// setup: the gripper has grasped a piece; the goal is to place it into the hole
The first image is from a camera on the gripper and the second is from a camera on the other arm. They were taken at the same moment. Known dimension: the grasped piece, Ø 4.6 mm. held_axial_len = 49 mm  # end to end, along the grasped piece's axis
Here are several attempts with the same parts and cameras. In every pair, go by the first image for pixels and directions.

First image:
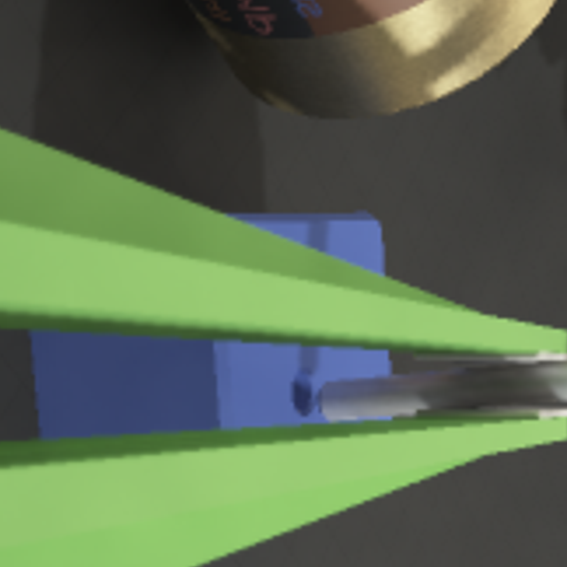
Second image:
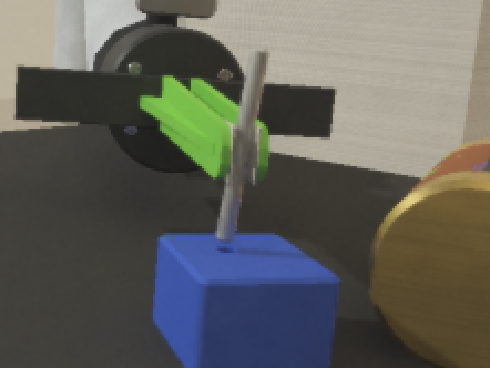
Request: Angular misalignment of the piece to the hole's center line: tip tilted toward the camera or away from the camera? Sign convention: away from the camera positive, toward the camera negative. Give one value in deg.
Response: -2
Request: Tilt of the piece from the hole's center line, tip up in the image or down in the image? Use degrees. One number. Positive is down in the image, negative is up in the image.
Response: 5
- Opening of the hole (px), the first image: (304, 391)
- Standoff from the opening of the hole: 2.3 mm

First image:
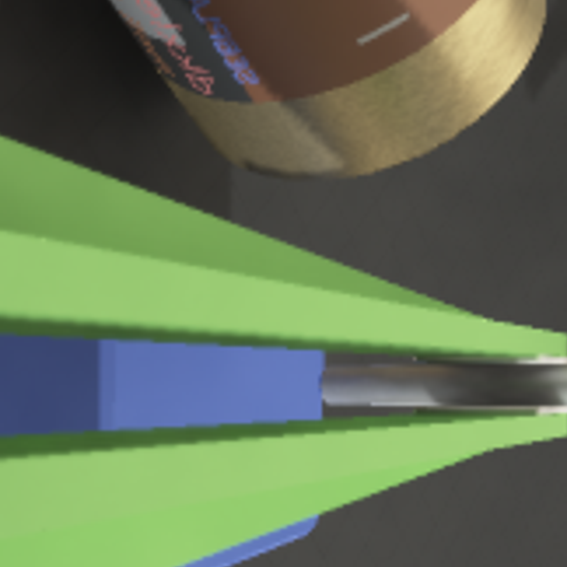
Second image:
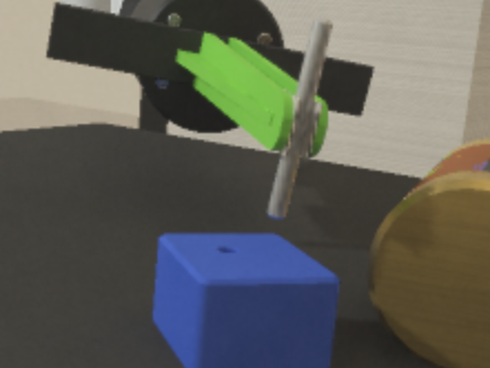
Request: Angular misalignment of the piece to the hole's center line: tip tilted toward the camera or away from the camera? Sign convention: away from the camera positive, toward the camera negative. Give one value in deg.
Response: -4
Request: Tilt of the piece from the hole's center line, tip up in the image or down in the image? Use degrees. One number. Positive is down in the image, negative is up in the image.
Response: 7
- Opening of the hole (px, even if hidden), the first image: (208, 458)
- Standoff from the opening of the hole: 10.3 mm

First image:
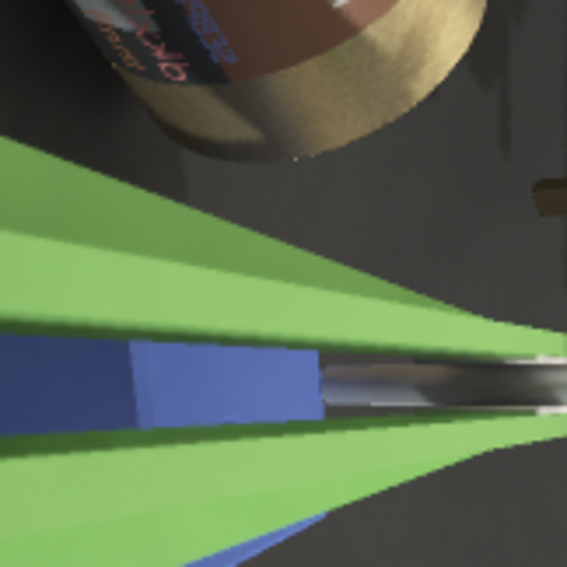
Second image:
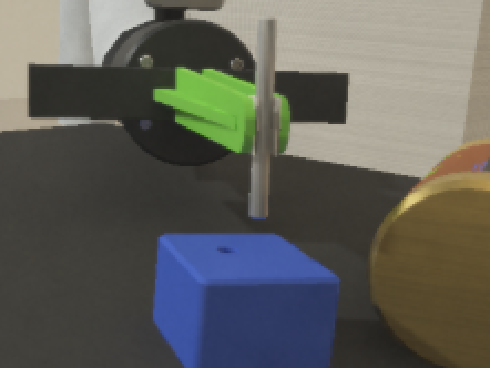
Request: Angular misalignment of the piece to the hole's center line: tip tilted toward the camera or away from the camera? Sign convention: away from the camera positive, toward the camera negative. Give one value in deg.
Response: 2
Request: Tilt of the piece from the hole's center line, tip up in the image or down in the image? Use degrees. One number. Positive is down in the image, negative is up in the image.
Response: -2
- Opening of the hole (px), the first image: (234, 440)
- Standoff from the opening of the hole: 9.4 mm
